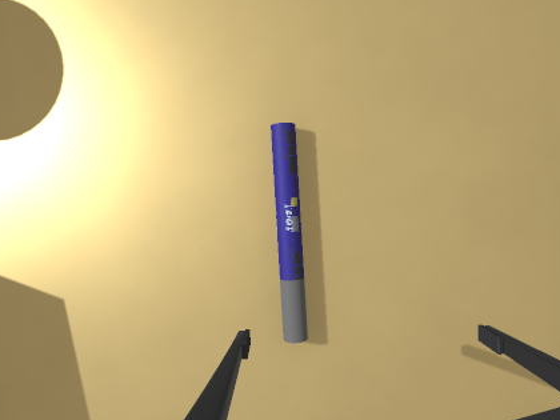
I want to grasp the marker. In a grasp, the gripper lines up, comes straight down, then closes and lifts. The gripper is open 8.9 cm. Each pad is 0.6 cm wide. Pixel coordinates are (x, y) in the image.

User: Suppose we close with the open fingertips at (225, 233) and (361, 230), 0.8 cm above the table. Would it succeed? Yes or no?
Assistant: Yes
